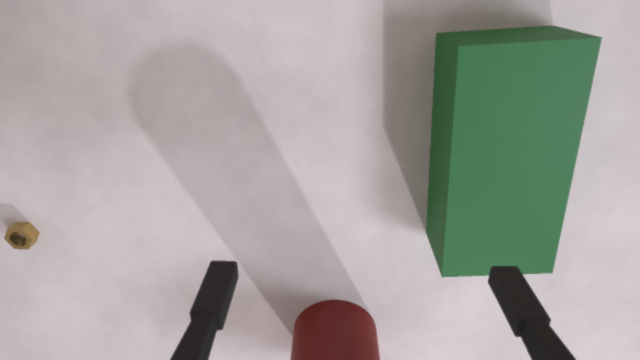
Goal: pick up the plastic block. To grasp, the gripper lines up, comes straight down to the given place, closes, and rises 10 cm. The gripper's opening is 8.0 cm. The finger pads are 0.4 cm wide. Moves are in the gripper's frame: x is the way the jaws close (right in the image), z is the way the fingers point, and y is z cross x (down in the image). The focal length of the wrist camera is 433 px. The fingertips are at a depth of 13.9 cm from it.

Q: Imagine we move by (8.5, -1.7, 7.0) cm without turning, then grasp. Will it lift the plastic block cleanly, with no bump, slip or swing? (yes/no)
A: no

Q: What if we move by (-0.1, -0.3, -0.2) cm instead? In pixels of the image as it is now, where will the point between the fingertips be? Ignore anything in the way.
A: (361, 267)

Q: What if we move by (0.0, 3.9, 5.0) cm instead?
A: (351, 272)

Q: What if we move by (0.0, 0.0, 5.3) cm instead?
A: (354, 194)

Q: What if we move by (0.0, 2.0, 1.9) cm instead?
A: (357, 283)

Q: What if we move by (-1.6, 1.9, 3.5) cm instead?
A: (316, 255)

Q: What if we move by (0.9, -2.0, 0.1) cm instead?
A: (397, 216)

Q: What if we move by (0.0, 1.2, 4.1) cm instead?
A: (354, 234)

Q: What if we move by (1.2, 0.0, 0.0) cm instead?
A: (399, 272)
